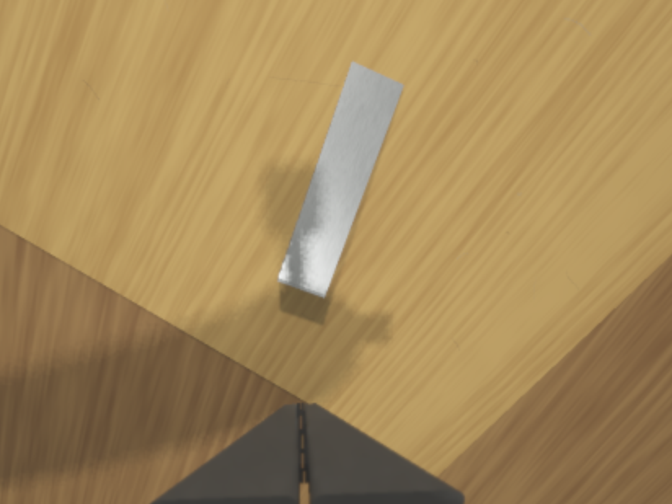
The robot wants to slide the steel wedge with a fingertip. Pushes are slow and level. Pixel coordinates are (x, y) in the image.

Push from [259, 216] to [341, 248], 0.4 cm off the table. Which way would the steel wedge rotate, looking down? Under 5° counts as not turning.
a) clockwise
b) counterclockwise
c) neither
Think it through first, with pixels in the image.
In the image, it goes mostly right.
The center of mass is at [326, 214].
The push's line passes below the center of mass.
Pushing right, below the center of mass, turns it counterclockwise.
Answer: b
